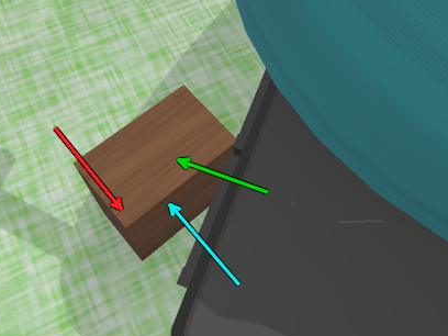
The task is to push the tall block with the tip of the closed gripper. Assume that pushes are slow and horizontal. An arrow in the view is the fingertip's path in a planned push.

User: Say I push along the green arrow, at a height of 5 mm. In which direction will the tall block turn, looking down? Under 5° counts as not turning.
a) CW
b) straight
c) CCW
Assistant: c
